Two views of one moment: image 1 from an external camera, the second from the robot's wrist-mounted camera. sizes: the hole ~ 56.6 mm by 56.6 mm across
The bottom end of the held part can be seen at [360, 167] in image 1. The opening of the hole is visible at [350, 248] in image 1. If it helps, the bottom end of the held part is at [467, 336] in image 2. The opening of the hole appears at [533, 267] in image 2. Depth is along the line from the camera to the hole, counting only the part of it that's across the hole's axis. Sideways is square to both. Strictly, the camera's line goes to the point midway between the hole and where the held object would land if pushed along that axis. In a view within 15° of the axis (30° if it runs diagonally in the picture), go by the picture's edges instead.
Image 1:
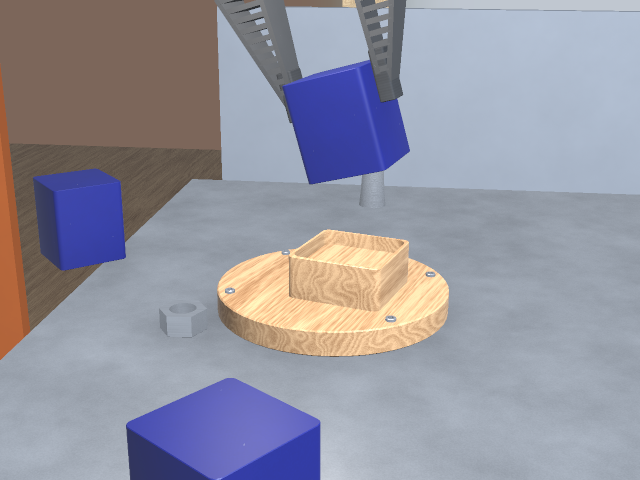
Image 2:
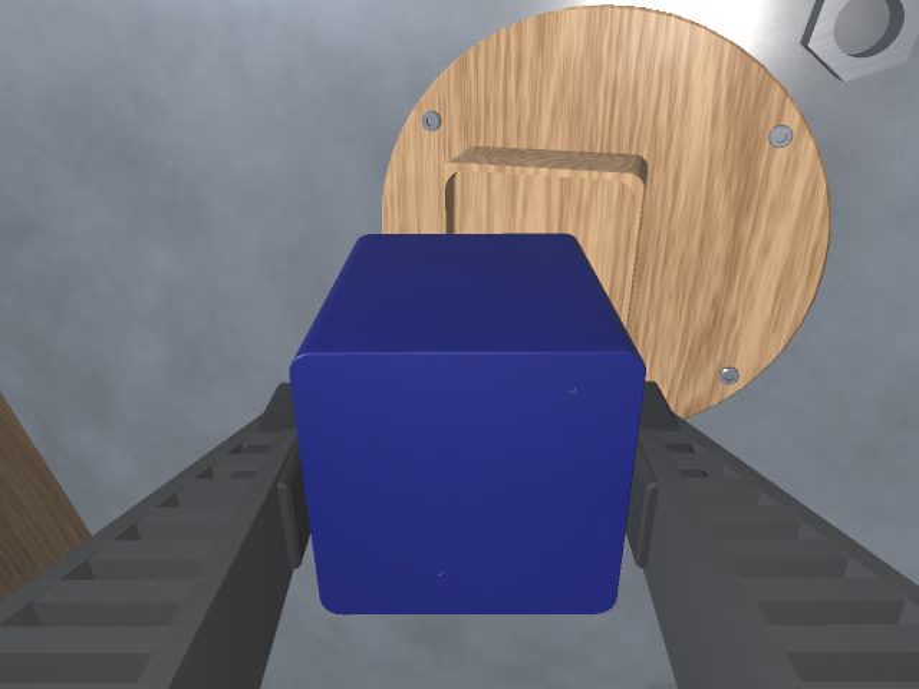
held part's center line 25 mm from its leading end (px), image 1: [350, 127]
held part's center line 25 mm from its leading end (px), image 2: [467, 387]
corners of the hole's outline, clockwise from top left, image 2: [444, 169], [637, 181], [616, 358], [447, 336]
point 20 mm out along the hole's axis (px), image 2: [520, 291]
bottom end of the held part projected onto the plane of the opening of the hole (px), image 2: [513, 261]
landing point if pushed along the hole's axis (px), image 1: [358, 249]
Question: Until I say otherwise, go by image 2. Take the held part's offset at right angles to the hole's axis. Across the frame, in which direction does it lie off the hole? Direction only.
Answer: left
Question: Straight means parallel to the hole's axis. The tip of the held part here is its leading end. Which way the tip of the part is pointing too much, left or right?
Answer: It points too much to the left.
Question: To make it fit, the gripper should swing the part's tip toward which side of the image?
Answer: Right
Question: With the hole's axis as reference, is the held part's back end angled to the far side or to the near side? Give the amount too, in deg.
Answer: 9 deg to the near side
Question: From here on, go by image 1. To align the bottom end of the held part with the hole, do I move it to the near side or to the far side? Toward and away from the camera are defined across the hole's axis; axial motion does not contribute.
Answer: far side
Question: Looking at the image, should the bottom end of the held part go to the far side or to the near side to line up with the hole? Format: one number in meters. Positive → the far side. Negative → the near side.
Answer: 0.0033
